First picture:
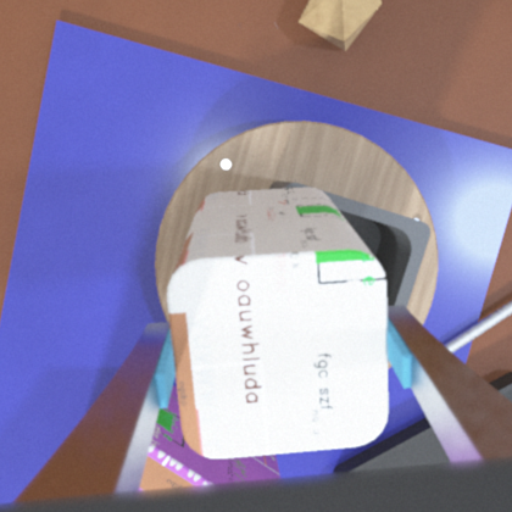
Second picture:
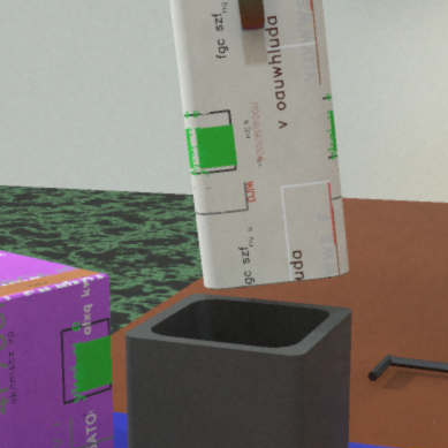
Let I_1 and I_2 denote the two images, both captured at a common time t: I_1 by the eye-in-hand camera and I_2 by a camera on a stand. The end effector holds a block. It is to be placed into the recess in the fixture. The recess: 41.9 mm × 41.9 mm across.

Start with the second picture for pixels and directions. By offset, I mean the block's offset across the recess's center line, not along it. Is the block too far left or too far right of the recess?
right
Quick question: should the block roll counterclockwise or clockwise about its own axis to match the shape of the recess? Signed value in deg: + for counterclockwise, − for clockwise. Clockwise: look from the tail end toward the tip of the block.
-20.3
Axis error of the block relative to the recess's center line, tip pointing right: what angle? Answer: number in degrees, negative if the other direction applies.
6.6
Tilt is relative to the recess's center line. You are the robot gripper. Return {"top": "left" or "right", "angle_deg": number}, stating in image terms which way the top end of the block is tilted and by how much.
{"top": "left", "angle_deg": 6.6}
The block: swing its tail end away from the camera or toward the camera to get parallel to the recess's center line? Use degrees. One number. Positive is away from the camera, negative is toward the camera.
-2.5
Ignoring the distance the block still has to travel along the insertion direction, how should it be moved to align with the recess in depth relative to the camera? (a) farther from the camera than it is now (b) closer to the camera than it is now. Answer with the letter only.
b
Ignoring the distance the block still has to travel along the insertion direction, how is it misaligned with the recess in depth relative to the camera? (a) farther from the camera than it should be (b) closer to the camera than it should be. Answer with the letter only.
a
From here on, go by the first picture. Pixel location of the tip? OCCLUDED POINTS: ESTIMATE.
[267, 256]
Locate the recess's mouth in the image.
[338, 277]
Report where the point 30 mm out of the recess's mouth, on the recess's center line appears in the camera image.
[356, 292]
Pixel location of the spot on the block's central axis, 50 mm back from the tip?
[274, 304]
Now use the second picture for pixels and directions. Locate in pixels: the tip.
[275, 270]
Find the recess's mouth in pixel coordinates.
[241, 321]
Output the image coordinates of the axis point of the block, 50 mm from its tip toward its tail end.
[256, 100]
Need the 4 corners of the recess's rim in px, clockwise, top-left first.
[141, 333], [201, 297], [336, 310], [290, 350]
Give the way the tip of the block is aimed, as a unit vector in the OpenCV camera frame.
[0.13, 0.98, 0.18]
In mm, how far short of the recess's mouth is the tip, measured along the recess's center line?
9.1 mm
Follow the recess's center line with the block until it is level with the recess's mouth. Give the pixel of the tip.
[275, 300]
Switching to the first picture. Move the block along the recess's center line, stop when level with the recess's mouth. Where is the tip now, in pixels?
[265, 252]
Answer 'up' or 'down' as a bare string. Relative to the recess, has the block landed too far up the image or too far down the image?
up
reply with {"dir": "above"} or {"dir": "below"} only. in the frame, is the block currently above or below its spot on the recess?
{"dir": "above"}
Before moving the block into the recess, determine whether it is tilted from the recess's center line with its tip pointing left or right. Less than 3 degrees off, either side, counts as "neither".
neither
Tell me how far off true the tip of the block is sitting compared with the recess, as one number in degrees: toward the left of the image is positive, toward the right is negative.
-2.2°
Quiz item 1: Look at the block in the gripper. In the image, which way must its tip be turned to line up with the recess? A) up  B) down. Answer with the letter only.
B
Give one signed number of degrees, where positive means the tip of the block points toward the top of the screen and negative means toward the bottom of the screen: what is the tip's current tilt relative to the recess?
6.7
